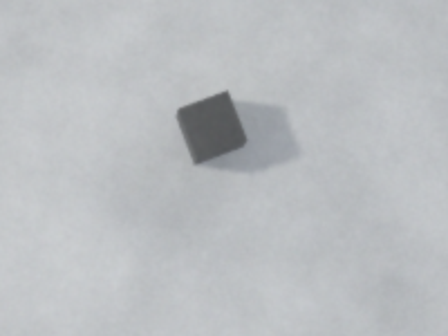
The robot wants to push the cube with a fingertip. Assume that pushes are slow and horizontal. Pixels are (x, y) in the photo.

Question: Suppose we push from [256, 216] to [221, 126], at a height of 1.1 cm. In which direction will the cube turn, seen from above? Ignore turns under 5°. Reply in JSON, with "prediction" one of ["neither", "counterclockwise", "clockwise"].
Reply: {"prediction": "counterclockwise"}
